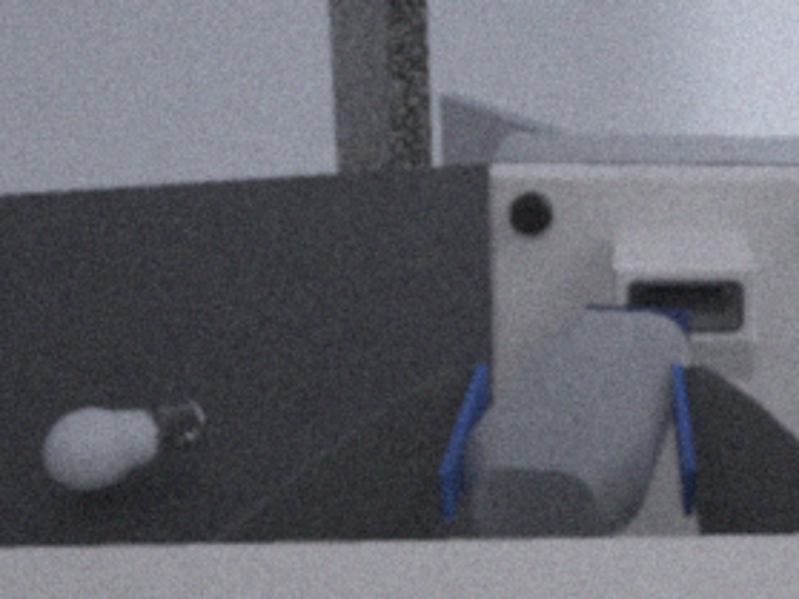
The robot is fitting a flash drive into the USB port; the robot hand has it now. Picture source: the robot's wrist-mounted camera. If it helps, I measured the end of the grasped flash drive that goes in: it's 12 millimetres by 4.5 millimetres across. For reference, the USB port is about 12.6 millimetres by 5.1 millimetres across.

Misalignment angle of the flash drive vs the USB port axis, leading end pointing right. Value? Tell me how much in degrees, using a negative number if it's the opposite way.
9.6
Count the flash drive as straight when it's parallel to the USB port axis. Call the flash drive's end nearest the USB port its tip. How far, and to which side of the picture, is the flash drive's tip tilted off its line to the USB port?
9.6° to the right
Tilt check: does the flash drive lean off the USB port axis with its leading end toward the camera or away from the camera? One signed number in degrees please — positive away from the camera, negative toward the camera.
2.1
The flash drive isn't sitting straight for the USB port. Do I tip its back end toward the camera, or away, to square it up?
Away
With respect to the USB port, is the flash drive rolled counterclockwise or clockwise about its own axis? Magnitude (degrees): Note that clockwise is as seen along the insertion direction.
0.0°
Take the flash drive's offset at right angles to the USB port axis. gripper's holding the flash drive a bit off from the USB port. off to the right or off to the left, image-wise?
to the left
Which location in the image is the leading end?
(638, 324)
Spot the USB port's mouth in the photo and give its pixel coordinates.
(685, 306)
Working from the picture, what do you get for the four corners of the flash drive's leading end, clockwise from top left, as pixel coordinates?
(586, 303), (690, 308), (689, 346), (586, 341)
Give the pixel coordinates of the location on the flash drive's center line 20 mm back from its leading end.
(605, 382)
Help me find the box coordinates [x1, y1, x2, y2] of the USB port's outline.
[632, 285, 738, 326]
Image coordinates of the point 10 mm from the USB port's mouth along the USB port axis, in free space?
(690, 332)
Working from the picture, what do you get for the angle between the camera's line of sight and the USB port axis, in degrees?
16.9
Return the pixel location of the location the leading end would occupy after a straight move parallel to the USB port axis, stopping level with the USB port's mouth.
(637, 311)
